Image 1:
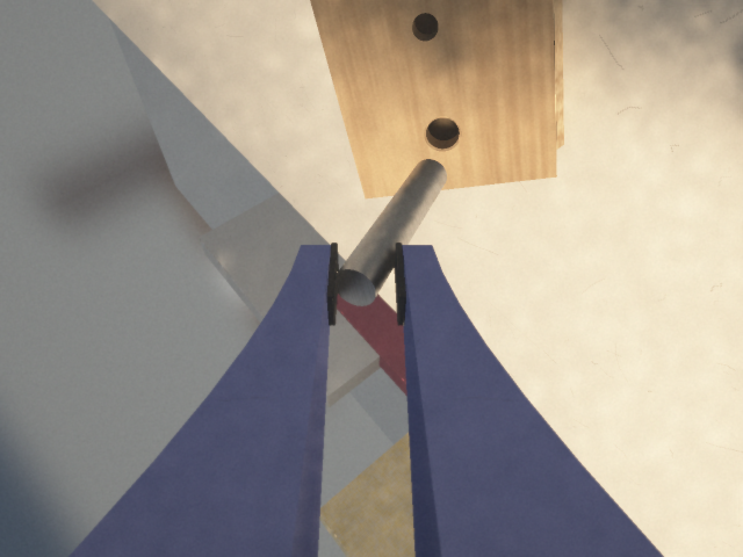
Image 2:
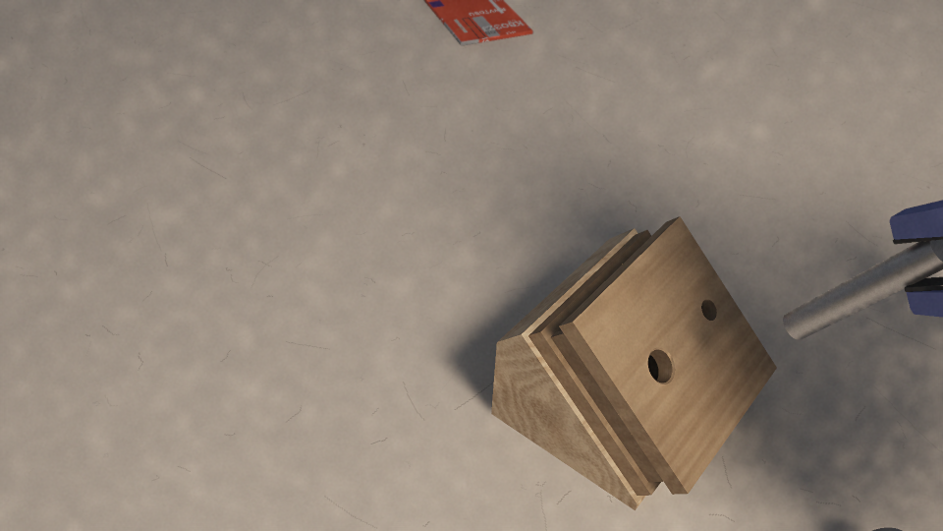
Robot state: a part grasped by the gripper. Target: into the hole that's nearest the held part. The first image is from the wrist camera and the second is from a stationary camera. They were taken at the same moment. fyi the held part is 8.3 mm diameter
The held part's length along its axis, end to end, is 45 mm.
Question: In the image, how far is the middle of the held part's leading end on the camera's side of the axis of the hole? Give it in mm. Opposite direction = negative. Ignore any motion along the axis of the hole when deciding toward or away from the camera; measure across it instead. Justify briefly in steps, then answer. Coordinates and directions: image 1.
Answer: Image 1: tip at (430, 174), hole at (442, 134)
Image 2: tip at (794, 326), hole at (661, 365)
Let g be the gap along the axis, d the offset away from image 1's camera, and s the offset to the right in image 1
s ≈ -1.3 mm
In image 1 it looks 9.7 mm out along the axis: 0.43 g + 0.9 d + 0.01 s = 9.7
In image 2 it looks 37.6 mm out along the axis: 0.73 g - 0.68 d + 0.11 s = 37.6
Solving: g = 42.7 mm, d = -9.6 mm
=> 9.6
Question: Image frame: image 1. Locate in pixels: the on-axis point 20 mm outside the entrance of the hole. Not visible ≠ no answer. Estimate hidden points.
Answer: (437, 165)
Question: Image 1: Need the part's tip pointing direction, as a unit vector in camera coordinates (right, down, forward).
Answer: [0.39, -0.58, 0.72]
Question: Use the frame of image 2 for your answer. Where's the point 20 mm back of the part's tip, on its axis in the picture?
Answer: (853, 295)
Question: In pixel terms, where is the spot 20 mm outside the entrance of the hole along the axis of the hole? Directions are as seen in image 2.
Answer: (711, 355)
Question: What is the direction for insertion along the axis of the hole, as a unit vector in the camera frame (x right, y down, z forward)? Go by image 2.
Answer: [-0.54, 0.25, 0.81]
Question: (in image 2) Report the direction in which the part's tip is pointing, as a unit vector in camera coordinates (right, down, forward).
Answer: [-0.46, 0.45, 0.77]
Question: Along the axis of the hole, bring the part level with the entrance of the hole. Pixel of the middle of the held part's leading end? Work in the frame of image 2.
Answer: (679, 352)
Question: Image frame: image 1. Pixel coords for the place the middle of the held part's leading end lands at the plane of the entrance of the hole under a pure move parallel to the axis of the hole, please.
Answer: (443, 104)
